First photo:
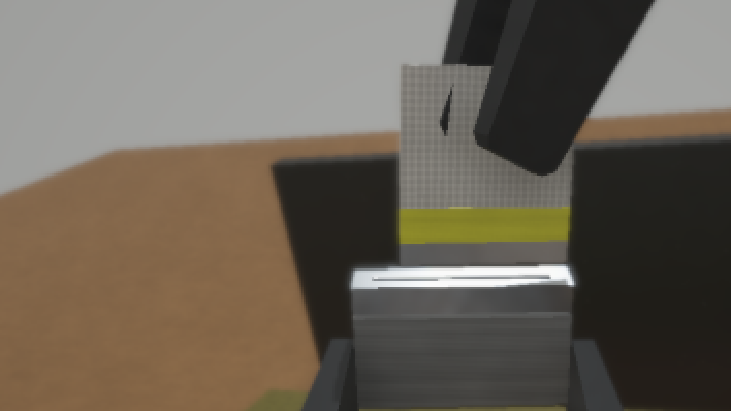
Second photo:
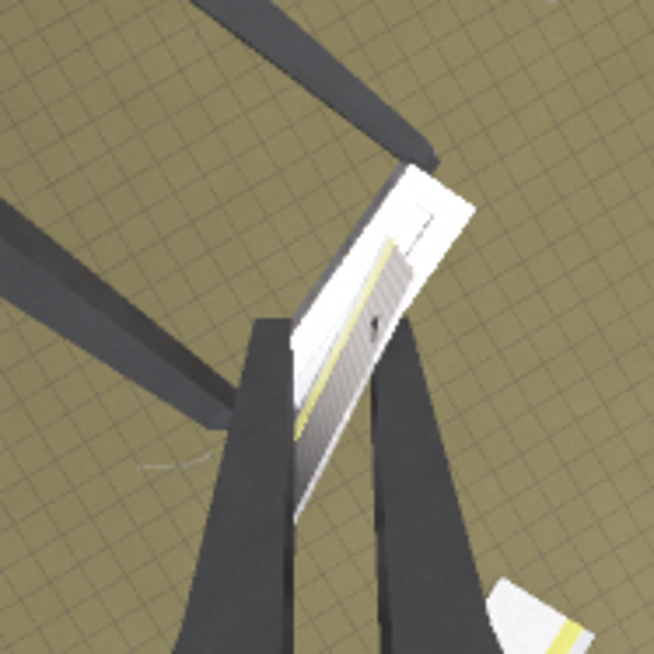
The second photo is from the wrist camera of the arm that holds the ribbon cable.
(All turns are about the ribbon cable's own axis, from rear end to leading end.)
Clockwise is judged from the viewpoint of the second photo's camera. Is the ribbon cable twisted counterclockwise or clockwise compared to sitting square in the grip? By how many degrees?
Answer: clockwise, 27 deg
